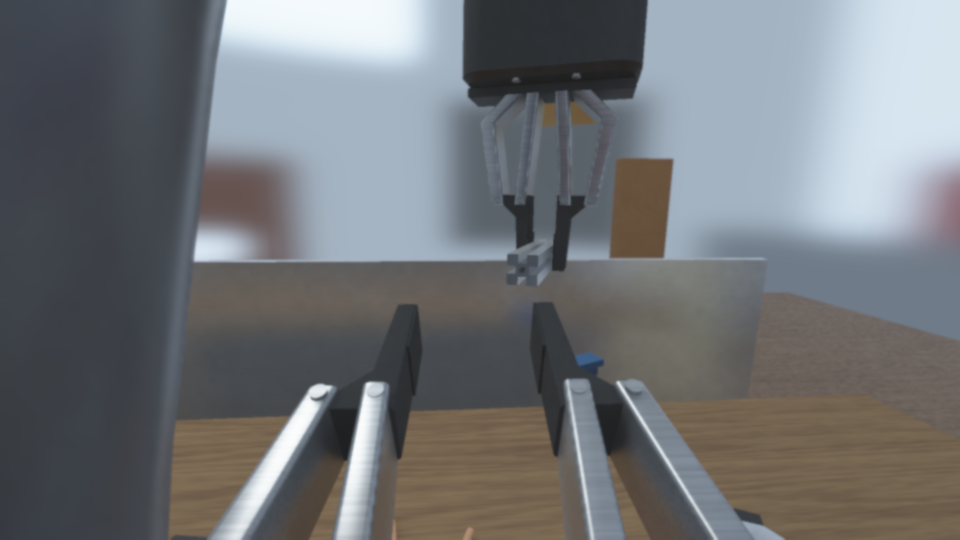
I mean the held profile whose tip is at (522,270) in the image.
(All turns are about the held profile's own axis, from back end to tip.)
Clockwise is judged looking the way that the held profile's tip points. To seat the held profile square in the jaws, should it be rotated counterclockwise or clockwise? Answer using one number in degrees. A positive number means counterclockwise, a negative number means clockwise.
0

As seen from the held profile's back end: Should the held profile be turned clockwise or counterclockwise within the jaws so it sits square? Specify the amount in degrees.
0 degrees
